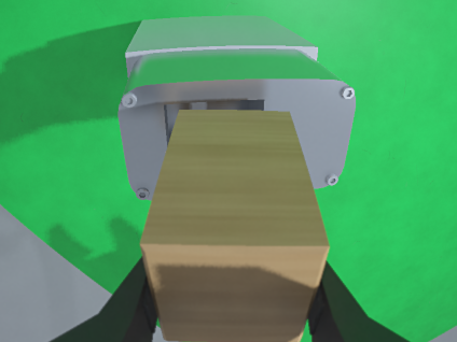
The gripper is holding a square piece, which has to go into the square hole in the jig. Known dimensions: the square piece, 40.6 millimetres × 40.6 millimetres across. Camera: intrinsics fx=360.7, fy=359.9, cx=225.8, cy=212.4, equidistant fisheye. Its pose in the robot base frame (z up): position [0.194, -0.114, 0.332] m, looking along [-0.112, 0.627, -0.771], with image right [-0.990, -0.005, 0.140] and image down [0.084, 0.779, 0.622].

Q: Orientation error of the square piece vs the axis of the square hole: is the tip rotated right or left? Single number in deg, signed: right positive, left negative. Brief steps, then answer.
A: Tip at x=233, y=155
50 mm back along its center line: x=233, y=245
If it were straight, that would be at x=260, y=241
The difference has a component of 27.3 px left
At about 3.48 px/mm, that's 27.3 / 3.48 = 7.8 mm
Its rear end leans asin(7.8 / 50) = 9° that way, so its tip points right
So: 9
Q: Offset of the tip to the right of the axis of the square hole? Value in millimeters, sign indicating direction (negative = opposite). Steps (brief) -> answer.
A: Tip at x=233, y=155, square hole at x=215, y=145
Gap along the axis ≈ 13.9 mm
Pushed straight in, it lands at x=228, y=139
Its miss has a component of 14.5 px right
Scale that way ≈ 2.33 px/mm
Offset = 14.5 / 2.33 = 6.2 mm
So: 6.2
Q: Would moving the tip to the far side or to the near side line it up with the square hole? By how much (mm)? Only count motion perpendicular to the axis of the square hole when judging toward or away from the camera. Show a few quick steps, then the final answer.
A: Tip at x=233, y=155, square hole at x=215, y=145
Gap along the axis ≈ 13.9 mm
Pushed straight in, it lands at x=228, y=139
Its miss has a component of 2.2 px to the near side
Scale that way ≈ 2.03 px/mm
Offset = 2.2 / 2.03 = 1.1 mm
So: 1.1 mm to the far side
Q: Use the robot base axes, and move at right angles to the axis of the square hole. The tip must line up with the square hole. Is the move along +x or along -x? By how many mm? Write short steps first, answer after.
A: Move right ≈ -6.2 mm, along [-0.97, -0.24, 0.00]
Move to the far side ≈ 1.1 mm, along [-0.24, 0.97, 0.00]
x: -6.2 × -0.97 + 1.1 × -0.24 = 5.8 mm
So: 5.8 mm +x
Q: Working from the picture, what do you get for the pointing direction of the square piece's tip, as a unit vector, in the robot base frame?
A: [-0.16, -0.02, -0.99]
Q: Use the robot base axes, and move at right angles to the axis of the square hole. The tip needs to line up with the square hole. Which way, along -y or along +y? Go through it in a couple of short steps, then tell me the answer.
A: Move right ≈ -6.2 mm, along [-0.97, -0.24, 0.00]
Move to the far side ≈ 1.1 mm, along [-0.24, 0.97, 0.00]
y: -6.2 × -0.24 + 1.1 × 0.97 = 2.6 mm
So: +y
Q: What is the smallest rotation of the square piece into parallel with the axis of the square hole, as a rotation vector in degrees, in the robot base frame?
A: [1, -9, 0]
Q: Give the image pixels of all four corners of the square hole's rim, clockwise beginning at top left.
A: x=163, y=104, x=264, y=99, x=259, y=181, x=171, y=188
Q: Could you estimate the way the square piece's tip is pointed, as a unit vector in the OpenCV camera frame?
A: [0.02, -0.65, 0.76]
